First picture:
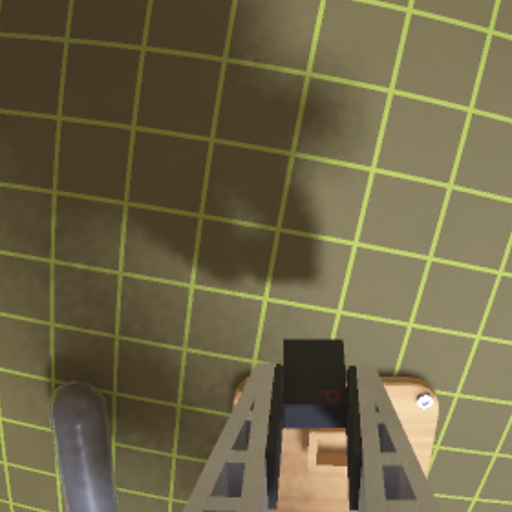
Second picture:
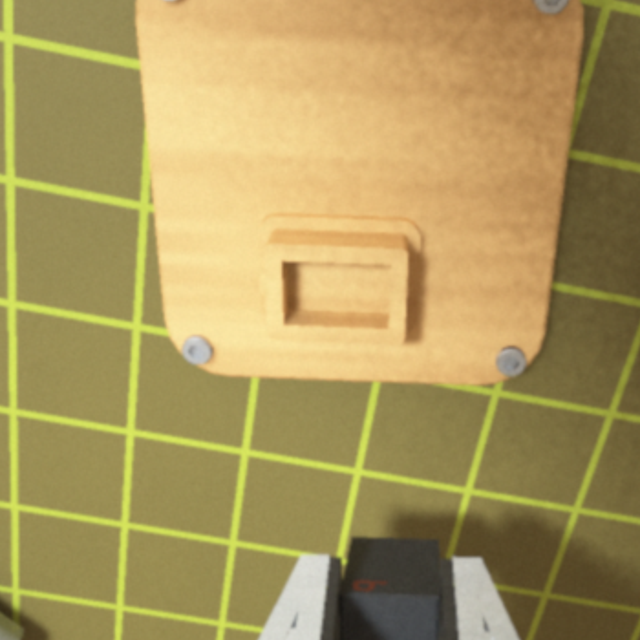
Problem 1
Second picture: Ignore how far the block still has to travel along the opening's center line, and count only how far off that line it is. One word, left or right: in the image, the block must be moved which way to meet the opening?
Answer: left

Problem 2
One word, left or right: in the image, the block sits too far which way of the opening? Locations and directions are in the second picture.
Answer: right

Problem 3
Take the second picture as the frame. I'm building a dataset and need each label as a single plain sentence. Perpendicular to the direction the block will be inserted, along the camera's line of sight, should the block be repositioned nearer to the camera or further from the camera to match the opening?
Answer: It should be repositioned nearer to the camera.

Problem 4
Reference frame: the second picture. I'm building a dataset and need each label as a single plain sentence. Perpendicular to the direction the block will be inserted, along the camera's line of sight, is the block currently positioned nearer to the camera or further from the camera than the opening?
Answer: It is positioned further from the camera.

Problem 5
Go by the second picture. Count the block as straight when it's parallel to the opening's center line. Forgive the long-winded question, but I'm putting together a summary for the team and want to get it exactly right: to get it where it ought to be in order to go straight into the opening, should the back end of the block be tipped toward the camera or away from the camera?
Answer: Away

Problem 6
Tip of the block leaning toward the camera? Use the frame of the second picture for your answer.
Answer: No

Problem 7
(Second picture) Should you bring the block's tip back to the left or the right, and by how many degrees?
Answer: The left, 3°

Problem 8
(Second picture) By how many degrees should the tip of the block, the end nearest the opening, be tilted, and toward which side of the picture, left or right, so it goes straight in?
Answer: 3° to the left
